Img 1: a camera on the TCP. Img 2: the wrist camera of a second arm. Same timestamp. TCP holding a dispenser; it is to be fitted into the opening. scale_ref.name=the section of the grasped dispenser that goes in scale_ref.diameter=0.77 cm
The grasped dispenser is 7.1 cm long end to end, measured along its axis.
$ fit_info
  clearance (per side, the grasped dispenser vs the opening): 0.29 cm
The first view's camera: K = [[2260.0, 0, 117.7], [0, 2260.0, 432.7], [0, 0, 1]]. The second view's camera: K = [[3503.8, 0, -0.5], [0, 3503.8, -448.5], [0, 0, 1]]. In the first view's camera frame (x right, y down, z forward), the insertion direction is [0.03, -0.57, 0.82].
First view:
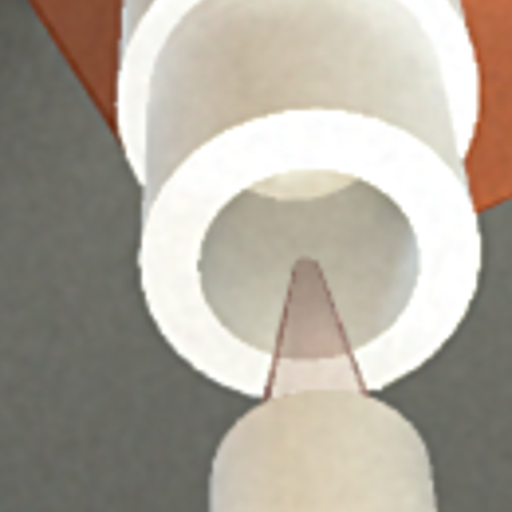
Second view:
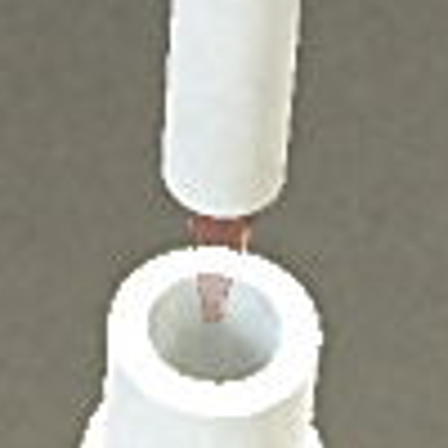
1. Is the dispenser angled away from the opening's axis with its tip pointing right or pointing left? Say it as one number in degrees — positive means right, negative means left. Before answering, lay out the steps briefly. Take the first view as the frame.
Tip at [306, 268]
20 mm back along its center line: [319, 464]
If it were straight, that would be at [321, 464]
The difference has a component of 2.1 px left
At about 19.18 px/mm, that's 2.1 / 19.18 = 0.1 mm
Its back end leans asin(0.1 / 20) = 0° that way
=> 0
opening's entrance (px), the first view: [309, 266]
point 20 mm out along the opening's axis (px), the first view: [325, 460]
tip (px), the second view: [212, 317]
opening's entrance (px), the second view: [214, 327]
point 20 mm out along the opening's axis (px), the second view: [226, 190]
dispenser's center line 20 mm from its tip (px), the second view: [222, 179]
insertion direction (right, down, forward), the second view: [-0.02, 0.78, 0.63]
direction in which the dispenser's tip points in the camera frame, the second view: [-0.01, 0.78, 0.63]
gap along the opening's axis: 1.0 mm
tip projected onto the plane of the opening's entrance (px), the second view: [211, 324]
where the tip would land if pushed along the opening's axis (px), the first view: [305, 259]
